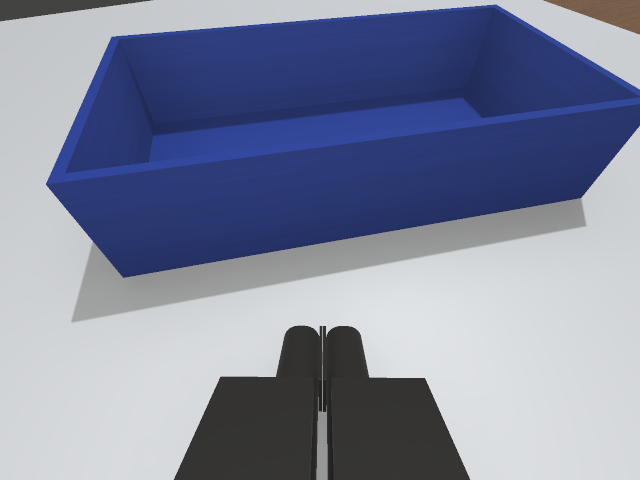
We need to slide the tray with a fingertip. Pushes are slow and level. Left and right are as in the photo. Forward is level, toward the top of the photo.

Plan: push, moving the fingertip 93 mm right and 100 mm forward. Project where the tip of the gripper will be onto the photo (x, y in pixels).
(503, 150)

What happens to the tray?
It slides, and turns counterclockwise by about 20° (seen from above).
